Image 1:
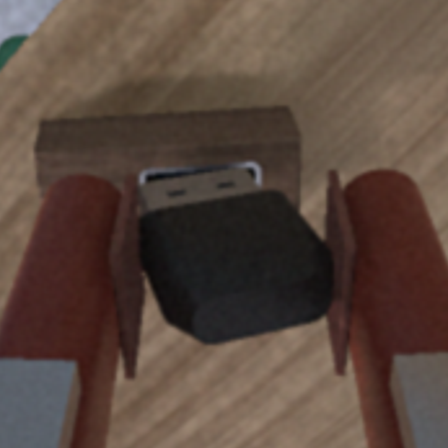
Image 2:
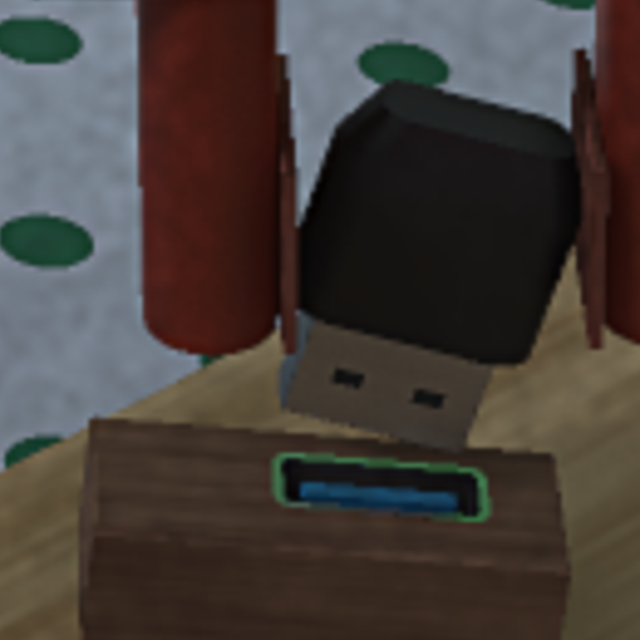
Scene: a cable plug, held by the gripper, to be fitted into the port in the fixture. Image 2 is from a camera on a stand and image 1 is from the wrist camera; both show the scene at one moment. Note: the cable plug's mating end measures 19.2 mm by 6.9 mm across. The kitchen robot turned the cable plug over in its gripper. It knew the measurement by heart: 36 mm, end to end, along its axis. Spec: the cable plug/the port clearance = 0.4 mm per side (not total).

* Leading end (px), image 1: (193, 192)
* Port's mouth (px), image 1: (200, 188)
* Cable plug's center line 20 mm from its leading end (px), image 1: (228, 251)
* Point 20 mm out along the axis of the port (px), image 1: (211, 250)
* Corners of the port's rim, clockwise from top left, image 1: (144, 173), (255, 166), (255, 203), (146, 210)
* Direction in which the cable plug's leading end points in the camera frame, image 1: [-0.30, -0.36, 0.88]
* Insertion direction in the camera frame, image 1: [-0.11, -0.40, 0.91]
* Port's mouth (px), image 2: (380, 487)
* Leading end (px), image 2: (369, 415)
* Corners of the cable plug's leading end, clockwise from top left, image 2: (276, 373), (457, 419), (462, 456), (279, 411)
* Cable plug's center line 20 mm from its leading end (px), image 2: (429, 251)
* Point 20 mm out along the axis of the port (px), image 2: (403, 321)
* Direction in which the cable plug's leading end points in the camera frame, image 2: [-0.26, 0.88, 0.39]
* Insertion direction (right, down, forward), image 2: [-0.07, 0.90, 0.42]
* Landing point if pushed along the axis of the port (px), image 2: (361, 468)
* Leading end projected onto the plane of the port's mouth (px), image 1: (190, 174)
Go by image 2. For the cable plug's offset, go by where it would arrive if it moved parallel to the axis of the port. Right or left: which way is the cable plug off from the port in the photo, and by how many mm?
Left, 2.1 mm
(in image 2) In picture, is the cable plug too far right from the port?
No
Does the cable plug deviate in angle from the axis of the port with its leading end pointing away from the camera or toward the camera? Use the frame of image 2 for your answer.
Toward
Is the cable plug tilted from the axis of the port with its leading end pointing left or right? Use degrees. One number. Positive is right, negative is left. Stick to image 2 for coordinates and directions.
-11
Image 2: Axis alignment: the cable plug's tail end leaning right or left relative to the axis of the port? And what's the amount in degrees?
11° right
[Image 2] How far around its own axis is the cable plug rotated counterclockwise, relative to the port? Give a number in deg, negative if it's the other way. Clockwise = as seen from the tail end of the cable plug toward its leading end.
0
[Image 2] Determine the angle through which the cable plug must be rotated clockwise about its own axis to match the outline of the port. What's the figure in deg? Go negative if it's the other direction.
0
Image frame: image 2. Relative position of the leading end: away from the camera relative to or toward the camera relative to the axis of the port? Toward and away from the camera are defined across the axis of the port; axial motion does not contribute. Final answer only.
Away
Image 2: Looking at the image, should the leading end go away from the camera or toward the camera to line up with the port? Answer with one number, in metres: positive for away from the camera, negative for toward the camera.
-0.0029
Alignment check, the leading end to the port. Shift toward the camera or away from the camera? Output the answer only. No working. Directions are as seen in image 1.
Away
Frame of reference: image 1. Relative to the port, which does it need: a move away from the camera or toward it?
away
